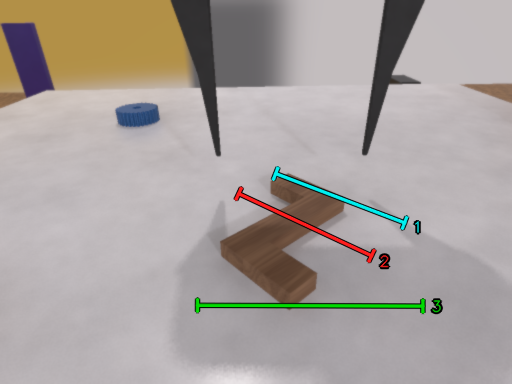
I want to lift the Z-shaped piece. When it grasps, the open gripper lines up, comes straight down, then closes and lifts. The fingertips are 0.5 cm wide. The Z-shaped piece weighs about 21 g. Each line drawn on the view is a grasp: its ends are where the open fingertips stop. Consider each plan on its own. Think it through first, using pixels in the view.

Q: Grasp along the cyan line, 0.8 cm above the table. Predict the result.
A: Open fingertips: (275, 173) and (404, 222)
Way in: clear.
The fingers overlap it by 0.3 cm from their tips.
They only catch its edge, so the first finger pushes it aside.
Answer: A finger catches its edge, and pushes it aside.

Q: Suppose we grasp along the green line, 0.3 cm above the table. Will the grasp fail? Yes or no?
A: Open fingertips: (197, 305) and (422, 306)
Way in: clear.
The fingers overlap it by 0.8 cm from their tips.
They only catch its edge, so the first finger pushes it aside.
Answer: Yes
